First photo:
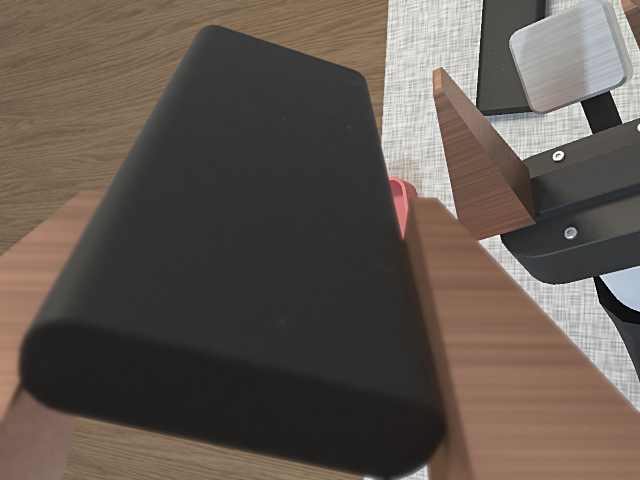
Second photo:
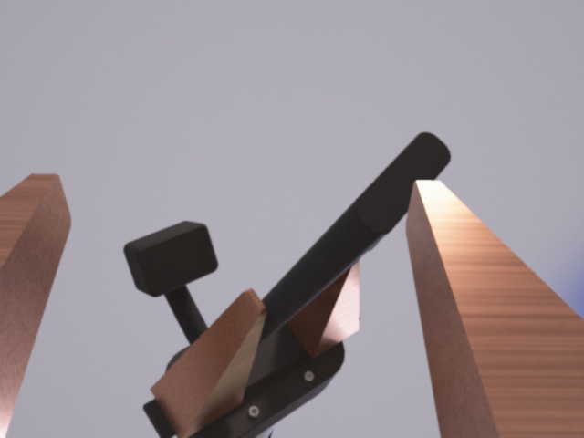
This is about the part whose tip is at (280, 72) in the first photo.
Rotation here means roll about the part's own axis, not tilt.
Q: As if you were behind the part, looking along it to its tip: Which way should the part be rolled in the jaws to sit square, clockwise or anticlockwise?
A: Anticlockwise
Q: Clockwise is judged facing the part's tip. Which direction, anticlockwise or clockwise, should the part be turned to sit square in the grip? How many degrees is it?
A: Clockwise, 17°
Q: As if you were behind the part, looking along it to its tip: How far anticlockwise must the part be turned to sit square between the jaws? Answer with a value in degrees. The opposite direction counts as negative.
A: 17
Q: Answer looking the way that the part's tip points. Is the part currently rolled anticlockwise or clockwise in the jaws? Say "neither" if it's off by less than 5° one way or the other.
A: Clockwise
